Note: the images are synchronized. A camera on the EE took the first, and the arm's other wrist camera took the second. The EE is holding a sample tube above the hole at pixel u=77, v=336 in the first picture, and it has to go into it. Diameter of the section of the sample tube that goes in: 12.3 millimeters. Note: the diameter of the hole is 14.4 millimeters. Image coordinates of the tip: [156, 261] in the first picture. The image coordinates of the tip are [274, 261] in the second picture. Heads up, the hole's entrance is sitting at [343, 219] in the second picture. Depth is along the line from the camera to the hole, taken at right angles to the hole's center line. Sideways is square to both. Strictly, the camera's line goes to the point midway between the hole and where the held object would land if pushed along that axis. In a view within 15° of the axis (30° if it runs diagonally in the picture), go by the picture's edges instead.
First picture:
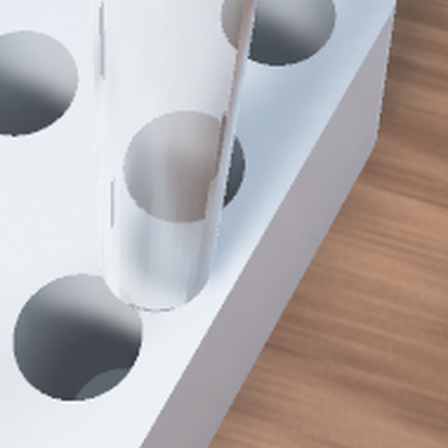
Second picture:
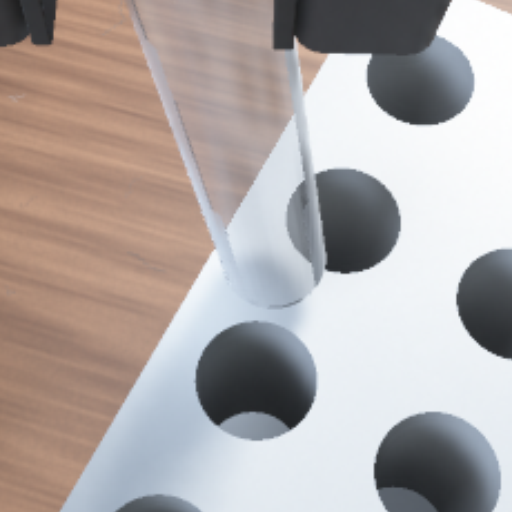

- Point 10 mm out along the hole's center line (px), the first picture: [64, 309]
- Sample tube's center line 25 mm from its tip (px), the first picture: [162, 166]
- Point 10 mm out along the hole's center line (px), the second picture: [349, 185]
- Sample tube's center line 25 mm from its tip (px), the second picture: [254, 178]
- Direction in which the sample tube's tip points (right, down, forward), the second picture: [0.11, 0.43, 0.90]
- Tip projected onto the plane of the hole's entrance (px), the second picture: [274, 274]
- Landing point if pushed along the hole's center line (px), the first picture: [160, 273]
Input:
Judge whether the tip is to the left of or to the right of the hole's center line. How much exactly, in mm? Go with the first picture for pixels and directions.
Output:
10.9 mm right
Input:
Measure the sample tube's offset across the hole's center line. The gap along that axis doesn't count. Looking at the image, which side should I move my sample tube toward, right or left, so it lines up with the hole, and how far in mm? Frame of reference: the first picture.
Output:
Left, 10.9 mm
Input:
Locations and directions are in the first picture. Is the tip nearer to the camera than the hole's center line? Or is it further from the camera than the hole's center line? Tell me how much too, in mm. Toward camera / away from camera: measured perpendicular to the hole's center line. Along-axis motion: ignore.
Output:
3.2 mm further
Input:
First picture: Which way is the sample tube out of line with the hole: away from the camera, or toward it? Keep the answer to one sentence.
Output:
It is out of line away from the camera.
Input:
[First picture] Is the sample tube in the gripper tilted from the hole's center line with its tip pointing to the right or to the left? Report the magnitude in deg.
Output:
6.5 degrees left
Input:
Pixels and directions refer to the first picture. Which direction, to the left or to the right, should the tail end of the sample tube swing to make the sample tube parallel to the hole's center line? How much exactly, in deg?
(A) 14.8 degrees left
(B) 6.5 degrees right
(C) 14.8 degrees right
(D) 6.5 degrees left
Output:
D
